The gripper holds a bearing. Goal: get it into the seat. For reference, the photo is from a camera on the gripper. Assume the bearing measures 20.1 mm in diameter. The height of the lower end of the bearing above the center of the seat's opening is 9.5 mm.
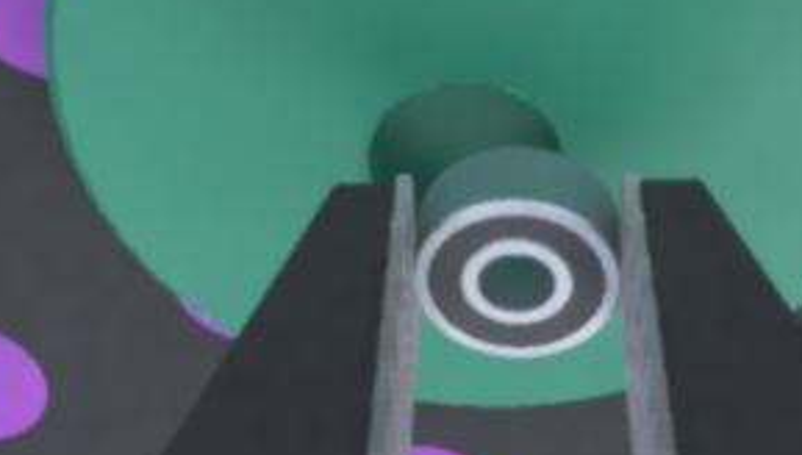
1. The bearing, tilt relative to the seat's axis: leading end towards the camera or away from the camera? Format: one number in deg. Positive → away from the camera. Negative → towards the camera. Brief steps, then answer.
If it were straight, the bearing would be seen about 39° from end-on
It's seen about 40° from end-on
Its rear end leans 40 - 39 = 1° away from the camera, so its leading end points towards the camera
=> -1
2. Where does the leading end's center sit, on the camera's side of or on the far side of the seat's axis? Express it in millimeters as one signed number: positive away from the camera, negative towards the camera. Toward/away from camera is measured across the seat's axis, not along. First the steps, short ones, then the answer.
Leading end at [519, 227], seat at [465, 169]
Gap along the axis ≈ 9.5 mm
Pushed straight in, it lands at [518, 169]
Its miss has a component of 1.1 px towards the camera
Scale that way ≈ 7.6 px/mm
Offset = 1.1 / 7.6 = 0.1 mm
=> -0.1
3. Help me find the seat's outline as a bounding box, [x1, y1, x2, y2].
[367, 88, 563, 244]
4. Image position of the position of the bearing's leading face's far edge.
[517, 300]
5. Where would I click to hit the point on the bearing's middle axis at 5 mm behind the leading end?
[517, 260]
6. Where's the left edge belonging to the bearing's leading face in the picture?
[419, 223]
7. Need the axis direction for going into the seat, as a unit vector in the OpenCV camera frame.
[0.02, -0.59, 0.81]
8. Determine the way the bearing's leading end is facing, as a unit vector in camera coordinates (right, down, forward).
[0.06, -0.60, 0.80]
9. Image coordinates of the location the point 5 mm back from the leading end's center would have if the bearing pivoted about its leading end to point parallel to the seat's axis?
[519, 259]
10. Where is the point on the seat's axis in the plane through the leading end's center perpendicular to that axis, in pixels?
[463, 227]
